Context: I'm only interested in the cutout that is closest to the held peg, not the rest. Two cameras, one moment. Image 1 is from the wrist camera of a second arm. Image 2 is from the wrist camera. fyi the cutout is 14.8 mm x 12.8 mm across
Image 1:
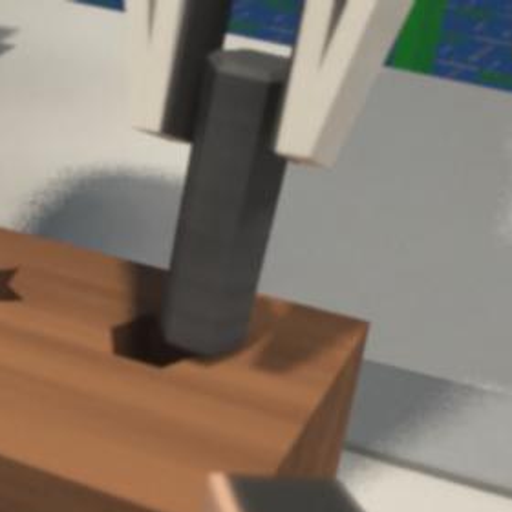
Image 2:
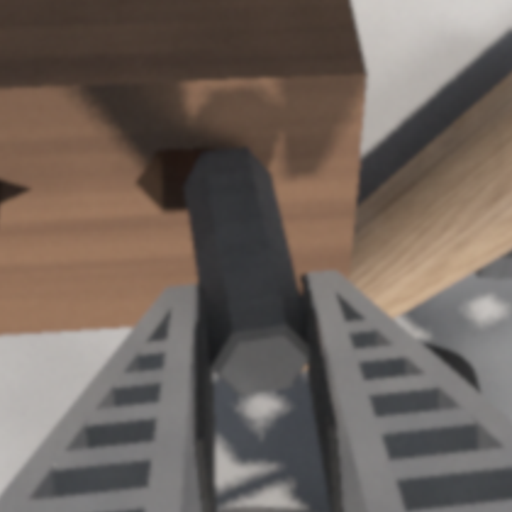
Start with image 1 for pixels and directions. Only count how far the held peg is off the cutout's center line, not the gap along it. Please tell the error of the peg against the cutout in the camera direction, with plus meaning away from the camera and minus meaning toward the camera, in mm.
-1 mm
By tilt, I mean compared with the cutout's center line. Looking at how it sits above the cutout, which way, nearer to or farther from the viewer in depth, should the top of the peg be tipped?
Toward the viewer
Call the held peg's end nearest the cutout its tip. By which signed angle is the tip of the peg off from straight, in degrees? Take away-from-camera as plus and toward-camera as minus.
-5°
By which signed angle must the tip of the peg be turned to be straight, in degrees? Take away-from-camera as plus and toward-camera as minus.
+5°
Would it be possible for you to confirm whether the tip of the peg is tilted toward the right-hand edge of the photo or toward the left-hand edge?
It is tilted toward the left-hand edge.
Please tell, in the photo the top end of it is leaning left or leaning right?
right
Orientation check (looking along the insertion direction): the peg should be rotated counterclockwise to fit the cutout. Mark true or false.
False
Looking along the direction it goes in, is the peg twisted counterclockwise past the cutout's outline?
Yes.
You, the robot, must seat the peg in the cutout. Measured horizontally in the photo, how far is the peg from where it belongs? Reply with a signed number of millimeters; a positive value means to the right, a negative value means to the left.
+6 mm
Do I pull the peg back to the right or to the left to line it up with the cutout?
left
